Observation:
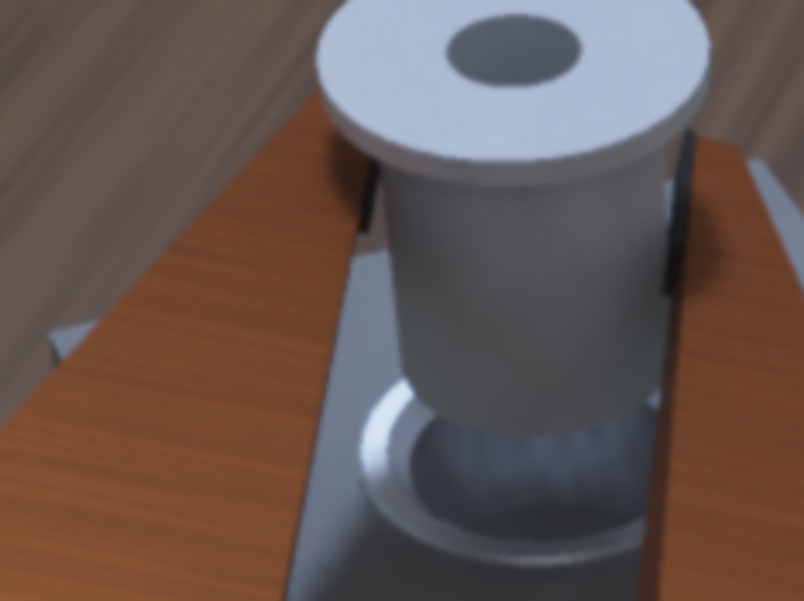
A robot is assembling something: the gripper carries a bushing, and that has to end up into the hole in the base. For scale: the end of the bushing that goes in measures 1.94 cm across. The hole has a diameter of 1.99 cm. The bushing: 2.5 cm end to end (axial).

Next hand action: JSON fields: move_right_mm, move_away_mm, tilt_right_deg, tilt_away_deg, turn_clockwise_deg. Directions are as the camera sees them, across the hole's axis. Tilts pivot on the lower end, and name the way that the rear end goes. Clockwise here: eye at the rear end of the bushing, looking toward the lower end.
{"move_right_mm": 0.1, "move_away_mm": 0.0, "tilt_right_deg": 0, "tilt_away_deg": 0, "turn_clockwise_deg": 0}
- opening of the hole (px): [544, 442]
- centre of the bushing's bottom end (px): [537, 354]
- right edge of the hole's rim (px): [681, 434]
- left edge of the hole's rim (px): [407, 450]
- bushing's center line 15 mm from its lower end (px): [523, 178]
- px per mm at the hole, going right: 13.8
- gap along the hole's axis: 7.9 mm
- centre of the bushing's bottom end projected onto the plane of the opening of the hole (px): [543, 442]
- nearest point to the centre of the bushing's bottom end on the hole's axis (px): [538, 354]
